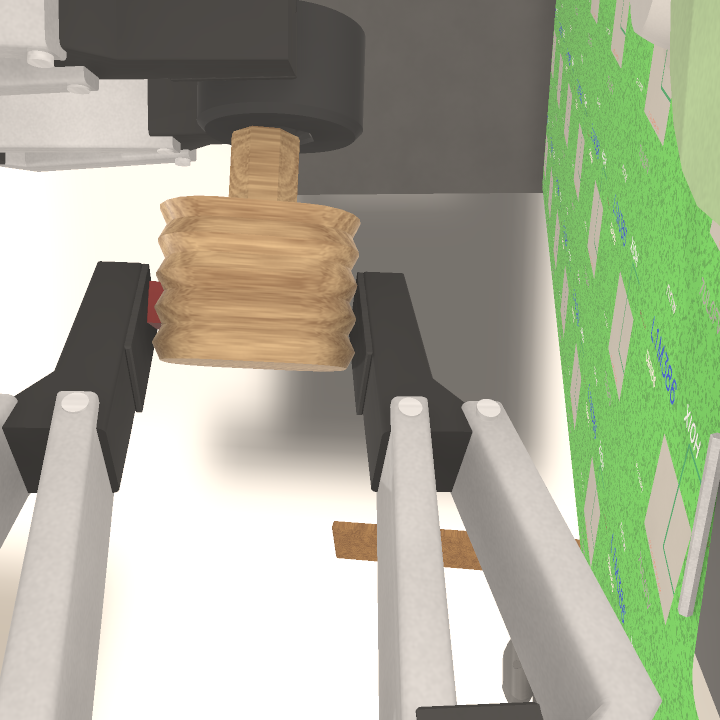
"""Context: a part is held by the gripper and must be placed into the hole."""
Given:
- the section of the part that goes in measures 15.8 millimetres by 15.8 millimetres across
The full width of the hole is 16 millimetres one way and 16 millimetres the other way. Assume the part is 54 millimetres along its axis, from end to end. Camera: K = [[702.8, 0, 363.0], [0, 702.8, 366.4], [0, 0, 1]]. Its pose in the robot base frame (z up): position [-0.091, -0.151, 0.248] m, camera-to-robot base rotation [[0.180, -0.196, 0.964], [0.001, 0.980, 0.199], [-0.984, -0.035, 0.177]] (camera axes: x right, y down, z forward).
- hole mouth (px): x=275, y=136
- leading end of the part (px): x=266, y=139
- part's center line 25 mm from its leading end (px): x=261, y=242
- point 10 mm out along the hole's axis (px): x=275, y=178
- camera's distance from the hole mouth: 18.0 cm
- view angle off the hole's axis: 76°
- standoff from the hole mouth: 1.1 mm
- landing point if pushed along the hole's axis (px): x=266, y=134
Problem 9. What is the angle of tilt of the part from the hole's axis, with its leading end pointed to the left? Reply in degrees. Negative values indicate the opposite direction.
-2
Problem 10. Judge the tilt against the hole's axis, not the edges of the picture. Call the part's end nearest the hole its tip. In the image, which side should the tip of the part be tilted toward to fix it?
Left
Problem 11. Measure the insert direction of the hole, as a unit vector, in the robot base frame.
[0.14, -0.99, -0.01]
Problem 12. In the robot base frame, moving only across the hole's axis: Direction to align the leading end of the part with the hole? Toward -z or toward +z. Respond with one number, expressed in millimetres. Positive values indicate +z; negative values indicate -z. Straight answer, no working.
-1.7
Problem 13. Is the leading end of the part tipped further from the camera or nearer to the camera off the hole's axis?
further
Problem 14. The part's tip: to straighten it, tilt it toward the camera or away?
Toward, by 7°.
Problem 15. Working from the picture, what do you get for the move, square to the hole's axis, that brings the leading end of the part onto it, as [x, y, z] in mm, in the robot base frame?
[2.1, 0.3, -1.7]
